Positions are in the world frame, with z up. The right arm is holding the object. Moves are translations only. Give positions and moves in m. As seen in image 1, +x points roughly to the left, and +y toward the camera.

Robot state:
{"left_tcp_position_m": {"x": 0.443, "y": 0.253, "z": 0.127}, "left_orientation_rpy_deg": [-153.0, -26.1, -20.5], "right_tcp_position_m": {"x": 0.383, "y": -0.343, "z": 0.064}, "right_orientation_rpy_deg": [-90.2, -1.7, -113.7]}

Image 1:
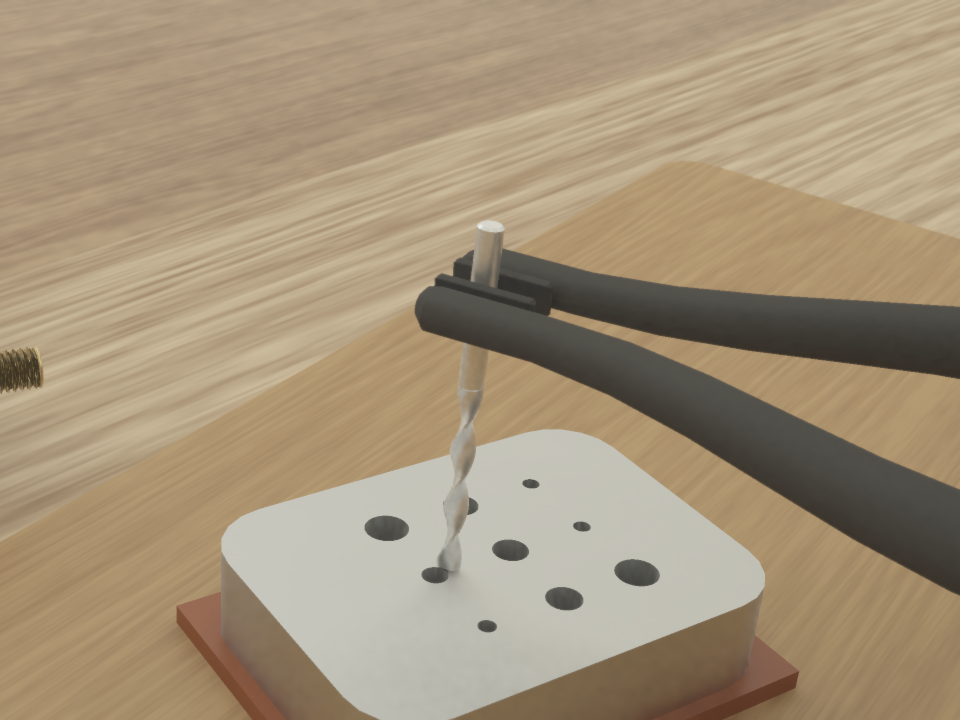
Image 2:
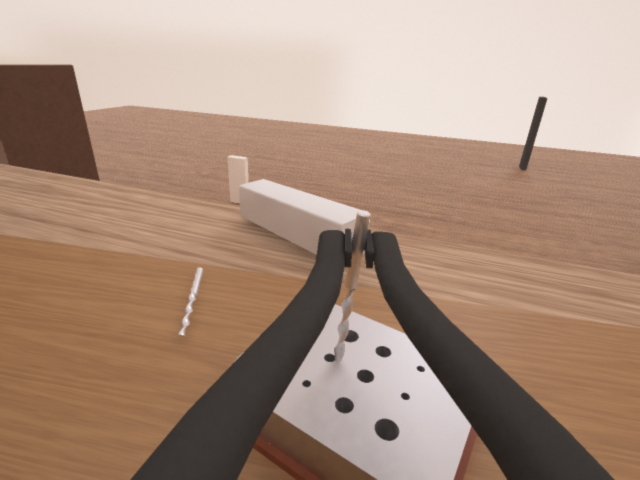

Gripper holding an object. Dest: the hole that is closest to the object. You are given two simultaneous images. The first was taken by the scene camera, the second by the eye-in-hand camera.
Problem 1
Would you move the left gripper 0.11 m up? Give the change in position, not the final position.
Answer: {"x": 0.000, "y": 0.000, "z": 0.110}
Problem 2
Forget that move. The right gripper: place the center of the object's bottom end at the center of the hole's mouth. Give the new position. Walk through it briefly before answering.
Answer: Now at {"x": 0.383, "y": -0.343, "z": 0.064}
Move by {"x": 0.002, "y": 0.002, "z": 0.000}
x: 0.383 + 0.002 = 0.385
y: -0.343 + 0.002 = -0.341
z: 0.064 + 0.000 = 0.064
So: {"x": 0.385, "y": -0.341, "z": 0.064}
